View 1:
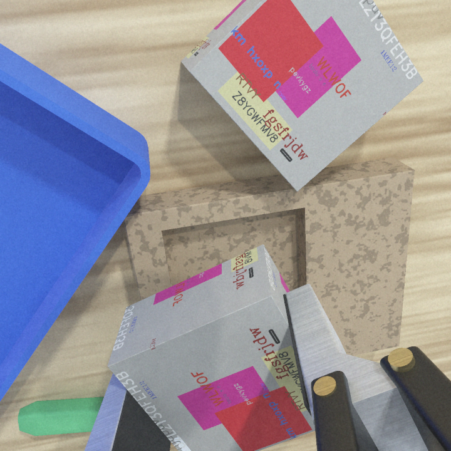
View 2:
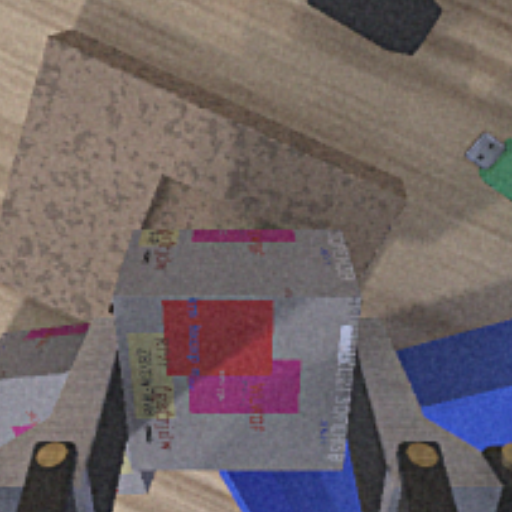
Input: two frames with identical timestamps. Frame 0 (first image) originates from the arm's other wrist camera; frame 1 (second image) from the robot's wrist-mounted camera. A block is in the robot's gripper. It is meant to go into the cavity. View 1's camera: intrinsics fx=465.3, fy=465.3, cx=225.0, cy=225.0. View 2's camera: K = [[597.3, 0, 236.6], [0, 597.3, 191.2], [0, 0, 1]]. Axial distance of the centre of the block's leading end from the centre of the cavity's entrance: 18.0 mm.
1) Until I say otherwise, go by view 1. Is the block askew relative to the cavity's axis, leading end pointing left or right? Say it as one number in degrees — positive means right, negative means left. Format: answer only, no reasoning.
10
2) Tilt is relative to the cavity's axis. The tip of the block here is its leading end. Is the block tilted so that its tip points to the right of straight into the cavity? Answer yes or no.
yes
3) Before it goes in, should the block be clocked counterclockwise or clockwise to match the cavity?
clockwise
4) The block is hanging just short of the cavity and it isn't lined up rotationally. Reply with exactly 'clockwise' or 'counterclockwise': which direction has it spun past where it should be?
counterclockwise
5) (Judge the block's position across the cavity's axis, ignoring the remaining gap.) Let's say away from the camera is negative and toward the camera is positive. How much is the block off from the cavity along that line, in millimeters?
-5 mm
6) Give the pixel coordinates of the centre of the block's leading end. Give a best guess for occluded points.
(229, 332)
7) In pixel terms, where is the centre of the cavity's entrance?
(240, 280)
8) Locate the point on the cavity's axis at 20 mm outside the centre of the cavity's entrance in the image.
(253, 314)
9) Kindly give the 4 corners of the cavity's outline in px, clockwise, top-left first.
(161, 230), (304, 207), (307, 323), (181, 346)
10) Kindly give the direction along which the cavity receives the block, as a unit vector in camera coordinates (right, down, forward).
[-0.17, -0.42, 0.89]
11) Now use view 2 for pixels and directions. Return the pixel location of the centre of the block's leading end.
(237, 312)
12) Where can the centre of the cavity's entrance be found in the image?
(212, 282)
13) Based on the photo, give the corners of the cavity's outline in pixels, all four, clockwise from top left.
(162, 173), (329, 249), (256, 378), (107, 311)
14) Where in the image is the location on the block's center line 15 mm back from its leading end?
(237, 354)
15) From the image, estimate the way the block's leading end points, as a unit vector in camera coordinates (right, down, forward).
[0.00, -0.44, 0.90]
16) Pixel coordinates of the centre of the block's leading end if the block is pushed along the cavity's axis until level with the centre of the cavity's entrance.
(247, 275)
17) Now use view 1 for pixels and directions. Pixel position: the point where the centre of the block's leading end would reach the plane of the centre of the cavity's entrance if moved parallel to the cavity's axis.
(220, 300)
